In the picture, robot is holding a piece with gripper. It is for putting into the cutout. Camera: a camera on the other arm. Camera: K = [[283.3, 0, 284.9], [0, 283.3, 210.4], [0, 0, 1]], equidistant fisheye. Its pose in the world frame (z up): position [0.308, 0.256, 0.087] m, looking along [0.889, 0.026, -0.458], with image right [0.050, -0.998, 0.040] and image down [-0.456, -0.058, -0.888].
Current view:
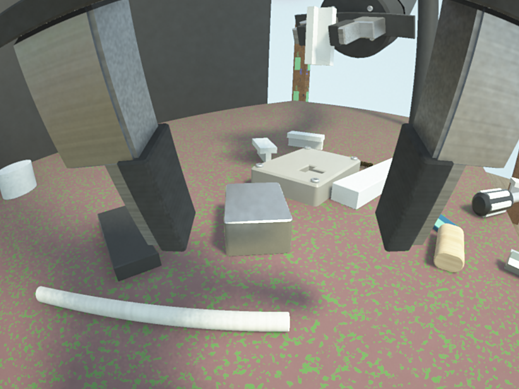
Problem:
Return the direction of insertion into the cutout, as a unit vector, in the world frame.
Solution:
[0.00, 0.00, -1.00]
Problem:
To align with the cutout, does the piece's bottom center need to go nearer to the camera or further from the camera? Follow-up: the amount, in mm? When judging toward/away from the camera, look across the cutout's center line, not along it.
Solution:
Unclear from this view: somewhere between 7 mm nearer and 3 mm further. I'd look again from closer, or from another side.
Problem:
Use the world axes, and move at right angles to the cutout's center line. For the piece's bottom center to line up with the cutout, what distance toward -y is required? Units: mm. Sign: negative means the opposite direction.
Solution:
0
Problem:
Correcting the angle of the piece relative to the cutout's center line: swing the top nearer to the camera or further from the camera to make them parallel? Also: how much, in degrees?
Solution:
0 degrees
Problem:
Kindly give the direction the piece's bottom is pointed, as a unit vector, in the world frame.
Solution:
[0.00, 0.00, -1.00]
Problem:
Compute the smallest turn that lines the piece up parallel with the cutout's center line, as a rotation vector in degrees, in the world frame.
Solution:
[0, 0, 0]
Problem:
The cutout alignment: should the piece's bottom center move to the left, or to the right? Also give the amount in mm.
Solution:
0 mm
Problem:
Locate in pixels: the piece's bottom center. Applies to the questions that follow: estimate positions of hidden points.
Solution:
(320, 65)
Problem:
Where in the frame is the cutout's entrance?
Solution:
(313, 169)
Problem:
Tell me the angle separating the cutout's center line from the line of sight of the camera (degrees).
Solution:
71
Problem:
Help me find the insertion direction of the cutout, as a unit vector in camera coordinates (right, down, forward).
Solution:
[-0.04, 0.89, 0.46]
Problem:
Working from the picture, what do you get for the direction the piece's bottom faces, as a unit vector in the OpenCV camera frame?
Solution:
[-0.04, 0.89, 0.46]
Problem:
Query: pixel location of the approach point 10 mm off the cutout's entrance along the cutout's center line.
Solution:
(314, 157)
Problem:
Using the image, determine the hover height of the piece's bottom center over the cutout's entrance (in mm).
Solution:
81
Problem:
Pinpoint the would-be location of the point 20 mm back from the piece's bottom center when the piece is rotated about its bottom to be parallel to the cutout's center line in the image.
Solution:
(322, 38)
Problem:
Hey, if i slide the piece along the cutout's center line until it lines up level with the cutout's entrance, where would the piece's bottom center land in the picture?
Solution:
(313, 169)
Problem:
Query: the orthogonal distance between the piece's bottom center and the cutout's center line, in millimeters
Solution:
0
